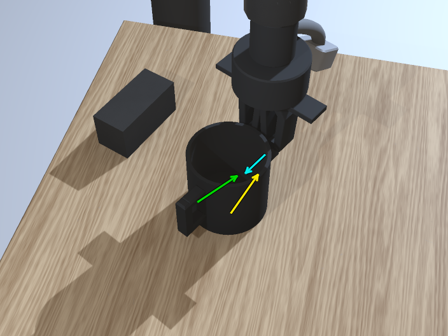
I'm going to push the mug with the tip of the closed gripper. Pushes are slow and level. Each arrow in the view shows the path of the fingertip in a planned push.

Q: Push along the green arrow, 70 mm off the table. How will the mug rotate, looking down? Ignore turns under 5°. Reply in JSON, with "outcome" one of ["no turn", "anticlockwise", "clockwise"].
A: {"outcome": "anticlockwise"}

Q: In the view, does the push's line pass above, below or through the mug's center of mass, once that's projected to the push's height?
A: Below it
